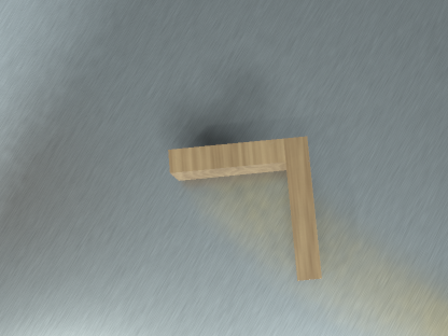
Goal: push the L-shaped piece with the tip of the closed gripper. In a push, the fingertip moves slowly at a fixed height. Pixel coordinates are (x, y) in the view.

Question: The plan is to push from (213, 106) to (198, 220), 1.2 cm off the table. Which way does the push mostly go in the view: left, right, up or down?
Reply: down

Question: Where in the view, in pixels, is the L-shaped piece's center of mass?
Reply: (269, 187)

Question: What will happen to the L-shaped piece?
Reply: It slides, and turns counterclockwise by about 40° (seen from above).
